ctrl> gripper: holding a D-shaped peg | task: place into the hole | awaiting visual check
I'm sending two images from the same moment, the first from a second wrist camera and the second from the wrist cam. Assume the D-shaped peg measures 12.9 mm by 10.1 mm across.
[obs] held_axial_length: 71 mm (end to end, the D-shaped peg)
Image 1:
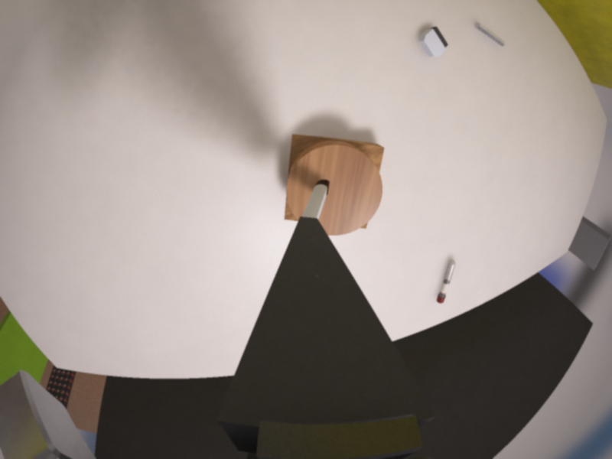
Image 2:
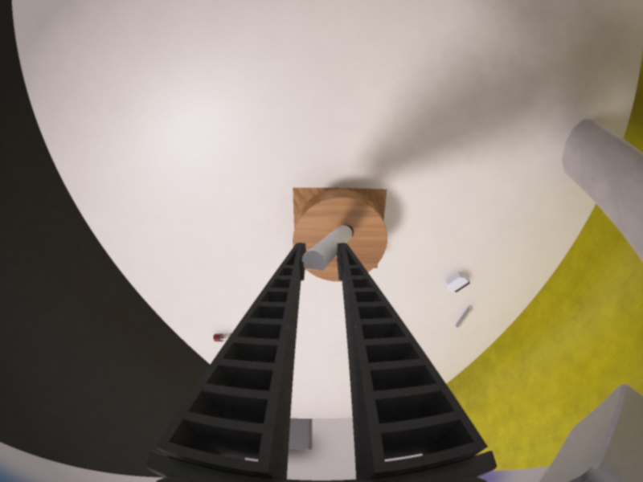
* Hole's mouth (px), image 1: (323, 187)
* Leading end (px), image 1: (321, 191)
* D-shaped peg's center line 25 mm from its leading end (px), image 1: (314, 211)
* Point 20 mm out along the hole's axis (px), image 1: (325, 196)
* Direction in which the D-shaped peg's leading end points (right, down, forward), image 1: [0.26, -0.68, 0.69]
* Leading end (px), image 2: (343, 233)
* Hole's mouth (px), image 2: (345, 232)
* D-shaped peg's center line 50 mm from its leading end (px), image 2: (325, 251)
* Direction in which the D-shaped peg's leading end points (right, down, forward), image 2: [0.30, -0.24, 0.92]
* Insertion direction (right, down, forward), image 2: [0.00, -0.46, 0.89]
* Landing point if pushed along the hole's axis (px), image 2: (343, 230)
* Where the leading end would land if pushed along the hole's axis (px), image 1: (321, 189)

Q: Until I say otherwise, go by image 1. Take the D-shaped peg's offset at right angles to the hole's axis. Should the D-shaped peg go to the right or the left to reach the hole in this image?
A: The right

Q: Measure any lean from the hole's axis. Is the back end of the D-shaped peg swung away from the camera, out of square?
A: Yes

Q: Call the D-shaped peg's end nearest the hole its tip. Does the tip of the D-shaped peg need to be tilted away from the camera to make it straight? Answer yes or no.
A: yes

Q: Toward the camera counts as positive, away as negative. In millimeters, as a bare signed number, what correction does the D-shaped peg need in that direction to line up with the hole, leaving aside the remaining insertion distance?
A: 1.2

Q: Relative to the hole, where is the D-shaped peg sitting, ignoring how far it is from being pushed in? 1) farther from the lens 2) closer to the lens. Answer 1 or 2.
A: 1

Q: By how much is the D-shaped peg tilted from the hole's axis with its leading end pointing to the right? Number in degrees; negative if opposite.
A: 17

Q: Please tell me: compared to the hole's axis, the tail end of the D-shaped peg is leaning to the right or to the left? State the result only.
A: Left

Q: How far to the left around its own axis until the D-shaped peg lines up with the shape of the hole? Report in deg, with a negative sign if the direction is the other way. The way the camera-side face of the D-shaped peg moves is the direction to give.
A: 0

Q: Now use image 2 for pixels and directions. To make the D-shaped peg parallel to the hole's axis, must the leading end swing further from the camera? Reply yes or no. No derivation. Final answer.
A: No
